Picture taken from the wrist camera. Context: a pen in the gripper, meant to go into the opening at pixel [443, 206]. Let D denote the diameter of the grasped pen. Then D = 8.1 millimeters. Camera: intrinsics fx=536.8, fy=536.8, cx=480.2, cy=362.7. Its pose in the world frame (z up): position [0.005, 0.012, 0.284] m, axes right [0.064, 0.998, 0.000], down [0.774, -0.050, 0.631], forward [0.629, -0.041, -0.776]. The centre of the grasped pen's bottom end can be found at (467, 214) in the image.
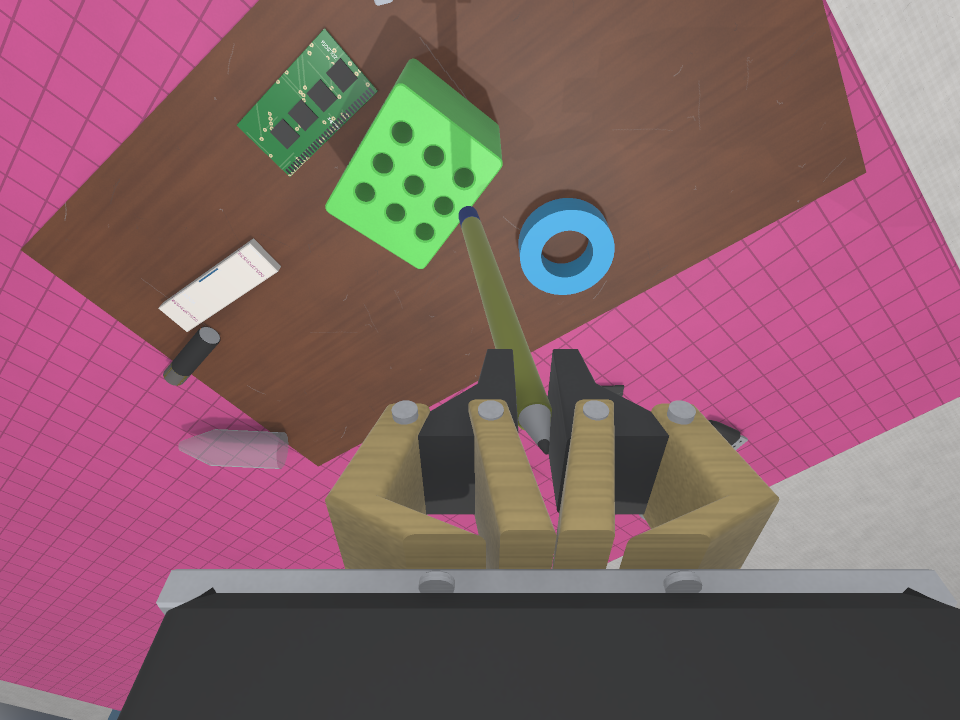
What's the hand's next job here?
Tilt the pen's tail end 7° left and 6° farther from the camera, pivoting on its leading end. Move the pen 1.07 cm left and 0.68 cm farther from the camera. Then push it straight in.
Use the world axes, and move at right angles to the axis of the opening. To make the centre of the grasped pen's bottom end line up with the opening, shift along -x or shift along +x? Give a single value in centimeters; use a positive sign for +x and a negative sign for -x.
0.47
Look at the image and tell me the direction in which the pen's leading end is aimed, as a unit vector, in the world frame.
[0.08, -0.13, -0.99]
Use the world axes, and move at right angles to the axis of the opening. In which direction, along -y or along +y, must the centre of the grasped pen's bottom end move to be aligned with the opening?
-y
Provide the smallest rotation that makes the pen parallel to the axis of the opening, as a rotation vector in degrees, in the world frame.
[8, 5, 0]
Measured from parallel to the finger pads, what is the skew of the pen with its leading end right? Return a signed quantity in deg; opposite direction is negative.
-7
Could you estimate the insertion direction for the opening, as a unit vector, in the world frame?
[0.00, 0.00, -1.00]
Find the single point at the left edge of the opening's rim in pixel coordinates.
(433, 205)
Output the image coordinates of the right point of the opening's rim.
(453, 207)
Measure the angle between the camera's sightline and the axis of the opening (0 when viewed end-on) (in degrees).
23°
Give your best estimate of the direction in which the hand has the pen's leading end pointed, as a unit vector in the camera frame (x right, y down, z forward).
[-0.13, -0.56, 0.82]
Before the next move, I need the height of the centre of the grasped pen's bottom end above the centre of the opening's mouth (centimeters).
2.16 cm
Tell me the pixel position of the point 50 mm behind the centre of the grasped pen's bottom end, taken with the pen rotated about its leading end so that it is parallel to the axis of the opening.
(465, 275)
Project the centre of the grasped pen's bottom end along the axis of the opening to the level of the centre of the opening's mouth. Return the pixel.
(468, 194)
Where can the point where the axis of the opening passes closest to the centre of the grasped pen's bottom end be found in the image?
(440, 227)
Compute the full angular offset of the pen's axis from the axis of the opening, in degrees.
9°
